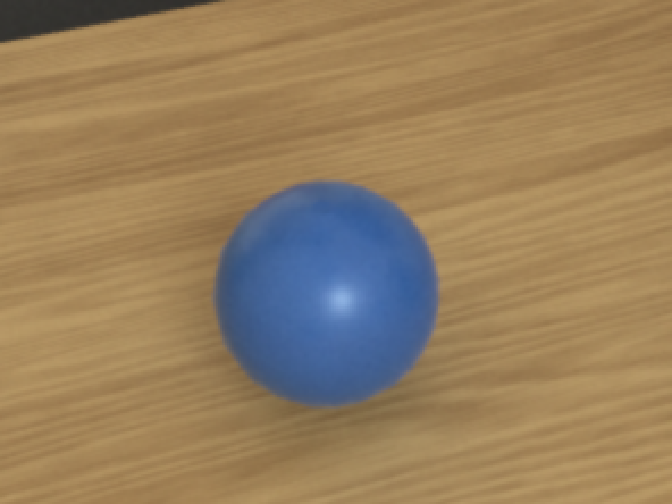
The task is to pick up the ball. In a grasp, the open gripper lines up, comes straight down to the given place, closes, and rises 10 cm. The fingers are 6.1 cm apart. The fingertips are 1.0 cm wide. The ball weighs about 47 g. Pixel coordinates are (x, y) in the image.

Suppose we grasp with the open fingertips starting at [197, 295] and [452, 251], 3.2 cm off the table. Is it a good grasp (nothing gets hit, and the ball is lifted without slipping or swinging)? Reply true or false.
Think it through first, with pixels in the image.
Way in: clear.
The fingers overlap it by 2.1 cm from their tips.
Width at the pads: 5.0 cm
Once gripped, the pads press on it about 10° from head-on.
Weight: about 47 g
Center of mass: [326, 293], 0.1 cm horizontally from the middle of where it's gripped
The pads can hold that.
Answer: true
